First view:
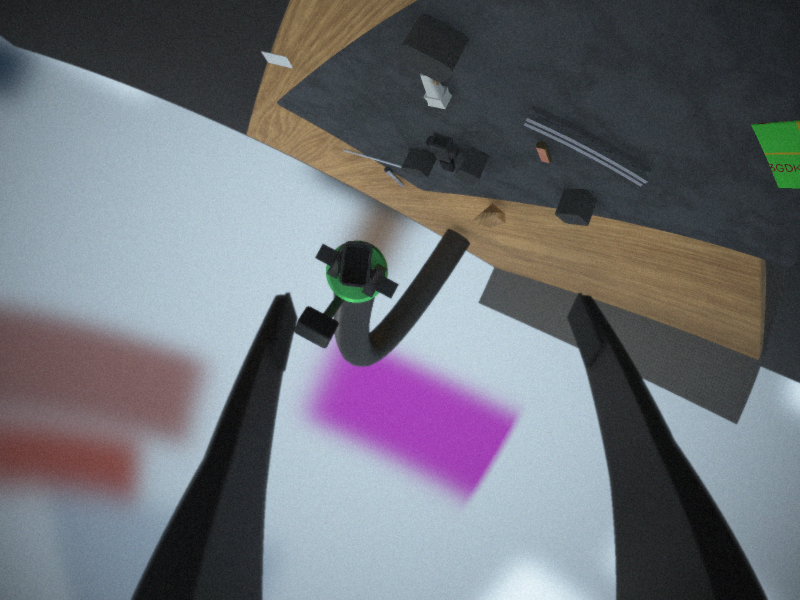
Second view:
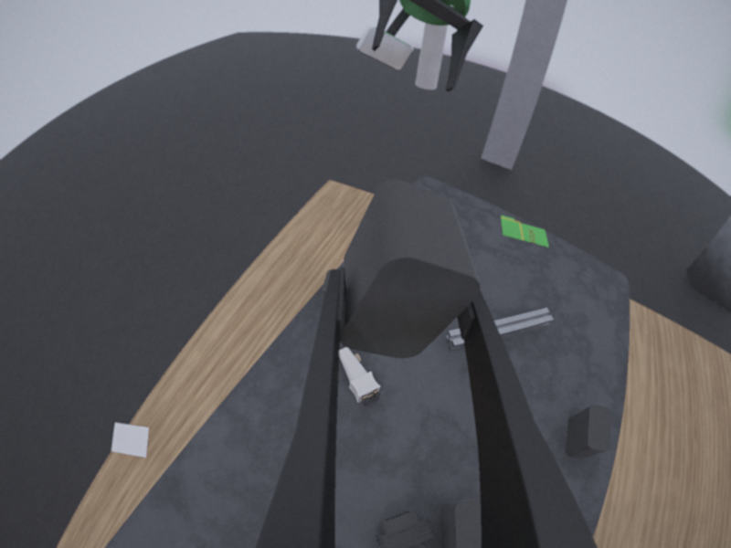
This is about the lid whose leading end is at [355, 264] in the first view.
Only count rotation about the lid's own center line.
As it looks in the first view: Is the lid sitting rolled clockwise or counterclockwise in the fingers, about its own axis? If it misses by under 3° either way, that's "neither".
Counterclockwise
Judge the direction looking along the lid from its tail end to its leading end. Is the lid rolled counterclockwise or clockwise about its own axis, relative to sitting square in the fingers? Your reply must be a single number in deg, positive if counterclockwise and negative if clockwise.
-22
